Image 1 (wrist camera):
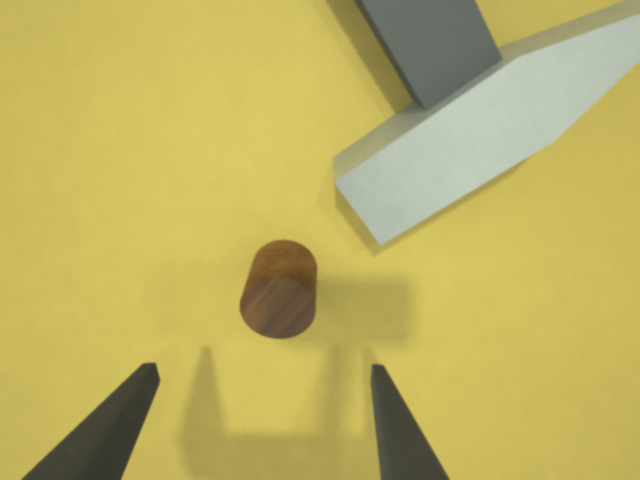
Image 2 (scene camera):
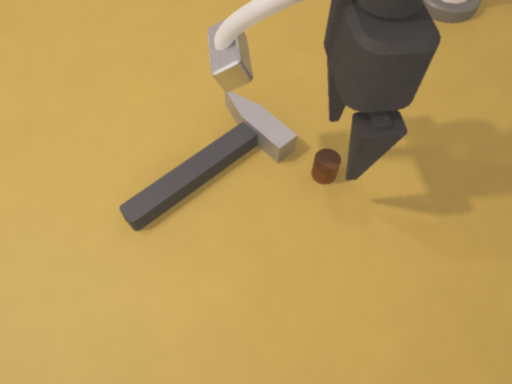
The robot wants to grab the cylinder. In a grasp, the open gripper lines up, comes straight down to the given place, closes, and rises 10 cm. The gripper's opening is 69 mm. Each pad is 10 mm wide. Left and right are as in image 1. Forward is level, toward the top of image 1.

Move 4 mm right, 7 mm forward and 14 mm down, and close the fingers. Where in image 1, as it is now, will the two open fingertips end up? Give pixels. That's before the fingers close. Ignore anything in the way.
(180, 324) and (378, 326)

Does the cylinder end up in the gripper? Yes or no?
No

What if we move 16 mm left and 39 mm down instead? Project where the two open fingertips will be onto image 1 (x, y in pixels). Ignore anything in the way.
(154, 299) and (321, 300)

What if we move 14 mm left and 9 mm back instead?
(122, 391) and (327, 392)
